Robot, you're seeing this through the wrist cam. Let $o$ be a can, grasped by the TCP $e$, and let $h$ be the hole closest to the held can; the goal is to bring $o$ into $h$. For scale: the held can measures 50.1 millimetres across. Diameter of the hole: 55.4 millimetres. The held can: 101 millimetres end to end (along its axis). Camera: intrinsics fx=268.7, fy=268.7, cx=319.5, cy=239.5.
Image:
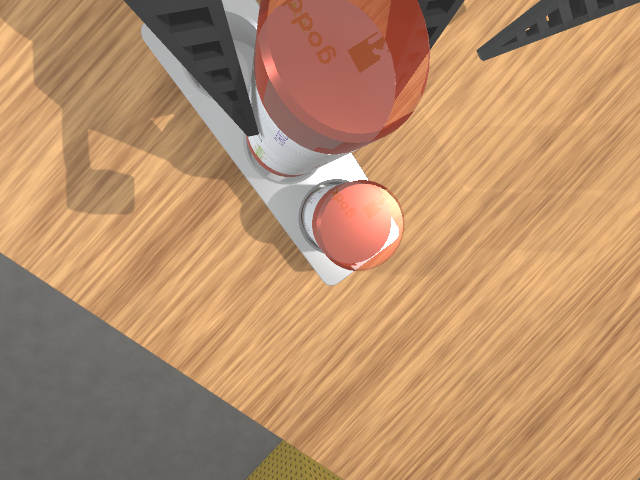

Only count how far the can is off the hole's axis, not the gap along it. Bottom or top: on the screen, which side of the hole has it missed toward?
bottom
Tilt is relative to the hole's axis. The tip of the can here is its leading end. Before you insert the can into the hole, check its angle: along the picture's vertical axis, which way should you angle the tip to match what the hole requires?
Up
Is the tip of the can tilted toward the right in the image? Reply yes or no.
no
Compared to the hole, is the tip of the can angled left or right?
Left.
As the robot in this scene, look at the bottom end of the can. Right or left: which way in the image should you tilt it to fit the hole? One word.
right
